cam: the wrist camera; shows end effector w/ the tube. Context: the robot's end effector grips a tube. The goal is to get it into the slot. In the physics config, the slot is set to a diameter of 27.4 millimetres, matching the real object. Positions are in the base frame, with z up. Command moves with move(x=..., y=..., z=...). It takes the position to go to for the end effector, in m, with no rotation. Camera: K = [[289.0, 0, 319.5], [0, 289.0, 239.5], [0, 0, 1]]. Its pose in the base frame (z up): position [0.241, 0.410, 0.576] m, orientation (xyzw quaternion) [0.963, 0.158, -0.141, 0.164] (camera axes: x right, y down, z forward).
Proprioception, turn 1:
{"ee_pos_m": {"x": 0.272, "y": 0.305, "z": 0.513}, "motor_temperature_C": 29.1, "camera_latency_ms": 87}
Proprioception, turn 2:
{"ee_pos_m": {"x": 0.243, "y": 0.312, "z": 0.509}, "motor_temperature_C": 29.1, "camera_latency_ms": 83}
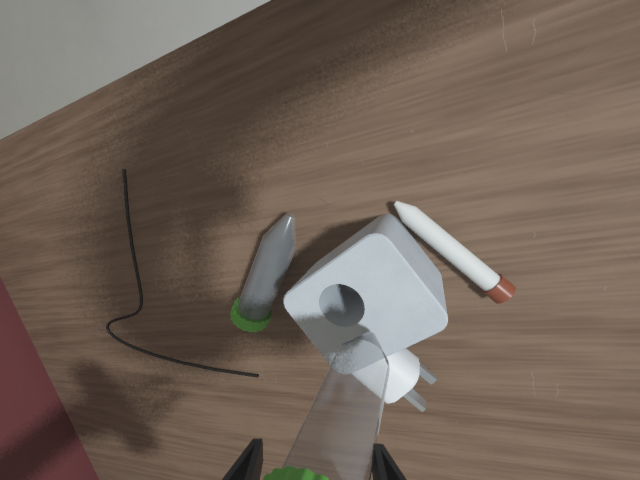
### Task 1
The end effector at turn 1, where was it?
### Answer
{"x": 0.272, "y": 0.305, "z": 0.513}
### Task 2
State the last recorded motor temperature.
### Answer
29.1 C
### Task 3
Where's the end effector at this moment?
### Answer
{"x": 0.243, "y": 0.312, "z": 0.509}
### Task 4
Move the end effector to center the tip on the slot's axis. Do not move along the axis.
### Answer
move(x=0.222, y=0.319, z=0.509)
